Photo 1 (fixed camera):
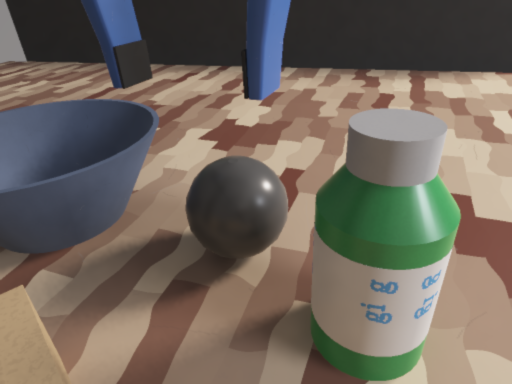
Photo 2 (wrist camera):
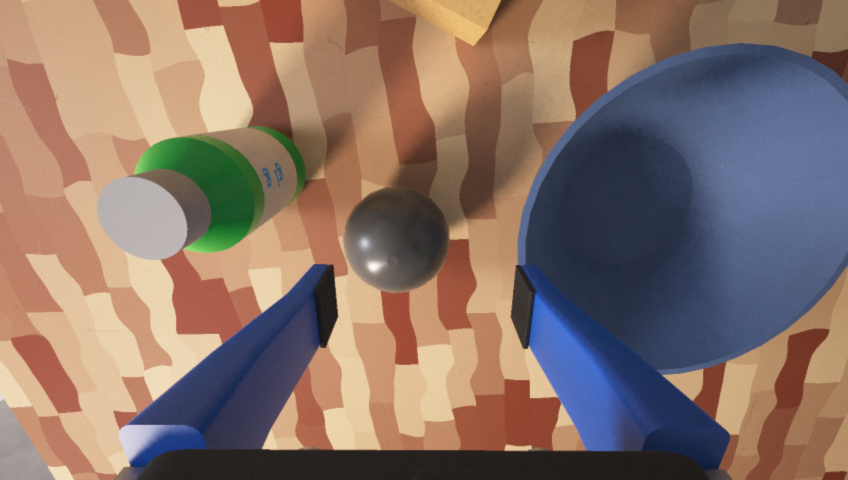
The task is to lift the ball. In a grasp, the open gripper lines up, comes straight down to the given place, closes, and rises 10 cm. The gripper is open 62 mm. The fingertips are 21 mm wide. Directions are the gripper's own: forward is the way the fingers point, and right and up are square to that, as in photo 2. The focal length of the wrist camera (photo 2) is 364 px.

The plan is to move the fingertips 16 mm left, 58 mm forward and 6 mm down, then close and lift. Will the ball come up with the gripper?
Yes.

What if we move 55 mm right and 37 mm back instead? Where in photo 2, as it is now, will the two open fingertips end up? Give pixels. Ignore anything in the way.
(517, 360) and (759, 361)

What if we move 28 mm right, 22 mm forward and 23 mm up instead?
(417, 210) and (578, 210)

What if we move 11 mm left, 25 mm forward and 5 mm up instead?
(321, 251) and (472, 252)

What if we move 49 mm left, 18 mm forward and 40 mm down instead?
(242, 352) and (384, 352)

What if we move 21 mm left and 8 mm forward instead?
(285, 280) and (452, 280)

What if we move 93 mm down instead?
(353, 476) and (494, 477)

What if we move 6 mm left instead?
(318, 290) and (495, 291)
